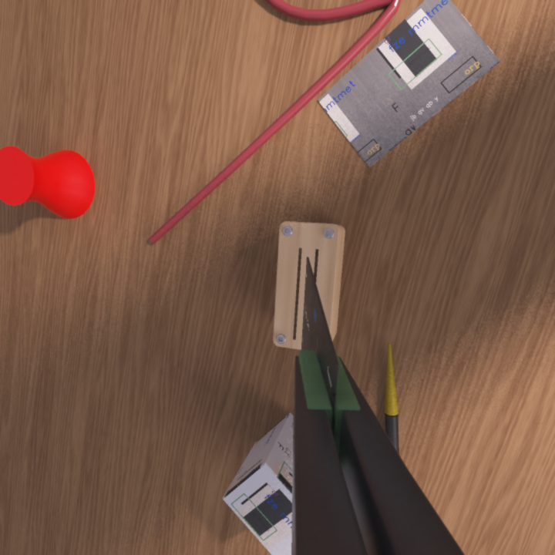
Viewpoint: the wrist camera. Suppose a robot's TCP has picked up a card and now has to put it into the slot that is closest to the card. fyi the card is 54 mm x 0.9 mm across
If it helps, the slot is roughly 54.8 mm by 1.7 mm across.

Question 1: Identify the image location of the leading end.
(304, 309)
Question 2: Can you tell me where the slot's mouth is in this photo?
(313, 296)
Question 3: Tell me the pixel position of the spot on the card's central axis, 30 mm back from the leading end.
(309, 340)
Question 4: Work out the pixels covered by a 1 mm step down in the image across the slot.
1.7
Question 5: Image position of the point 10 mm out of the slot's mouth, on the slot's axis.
(310, 299)
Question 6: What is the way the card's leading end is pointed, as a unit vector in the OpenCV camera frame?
[0.00, -0.37, 0.93]
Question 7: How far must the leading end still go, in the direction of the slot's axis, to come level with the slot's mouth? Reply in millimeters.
Can't tell exactly from nearly end-on: probably 20 to 41 mm. A side view would settle it.
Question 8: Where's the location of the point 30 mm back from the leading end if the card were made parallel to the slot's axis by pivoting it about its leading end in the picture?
(289, 324)
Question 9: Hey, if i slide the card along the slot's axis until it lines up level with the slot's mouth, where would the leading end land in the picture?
(315, 298)
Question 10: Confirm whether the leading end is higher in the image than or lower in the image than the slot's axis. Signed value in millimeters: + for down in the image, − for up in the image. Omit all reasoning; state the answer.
0.8
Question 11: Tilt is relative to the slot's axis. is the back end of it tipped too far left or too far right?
right
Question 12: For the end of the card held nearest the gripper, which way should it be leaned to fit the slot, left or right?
left
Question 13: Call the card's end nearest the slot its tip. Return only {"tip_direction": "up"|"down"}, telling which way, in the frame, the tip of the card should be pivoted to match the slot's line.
{"tip_direction": "down"}
